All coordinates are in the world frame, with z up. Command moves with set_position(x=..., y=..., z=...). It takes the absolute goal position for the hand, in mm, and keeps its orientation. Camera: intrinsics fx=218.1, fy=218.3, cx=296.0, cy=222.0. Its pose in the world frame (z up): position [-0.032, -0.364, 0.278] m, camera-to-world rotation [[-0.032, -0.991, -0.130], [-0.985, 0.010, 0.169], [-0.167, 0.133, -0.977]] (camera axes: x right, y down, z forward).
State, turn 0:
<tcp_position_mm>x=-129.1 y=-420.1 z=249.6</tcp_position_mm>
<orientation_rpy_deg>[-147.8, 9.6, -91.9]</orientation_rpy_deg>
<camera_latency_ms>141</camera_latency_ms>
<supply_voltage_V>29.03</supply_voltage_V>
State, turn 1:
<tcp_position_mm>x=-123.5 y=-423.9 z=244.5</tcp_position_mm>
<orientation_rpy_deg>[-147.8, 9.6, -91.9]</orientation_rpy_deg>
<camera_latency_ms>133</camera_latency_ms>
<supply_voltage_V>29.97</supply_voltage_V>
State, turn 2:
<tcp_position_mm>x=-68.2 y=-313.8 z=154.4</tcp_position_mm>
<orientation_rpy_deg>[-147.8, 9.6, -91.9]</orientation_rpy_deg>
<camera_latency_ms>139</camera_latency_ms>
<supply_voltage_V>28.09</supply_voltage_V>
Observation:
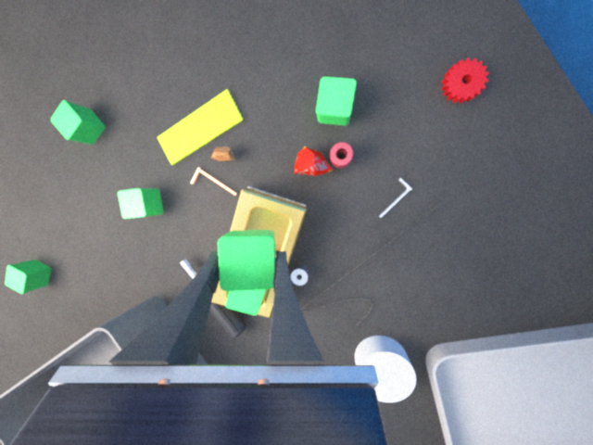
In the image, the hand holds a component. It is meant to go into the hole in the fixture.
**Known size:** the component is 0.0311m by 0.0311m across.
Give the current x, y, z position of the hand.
x=-68.2 y=-313.8 z=154.4

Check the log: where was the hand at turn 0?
x=-129.1 y=-420.1 z=249.6

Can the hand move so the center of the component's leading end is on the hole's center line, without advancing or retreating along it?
set_position(x=-67.4, y=-317.4, z=153.7)
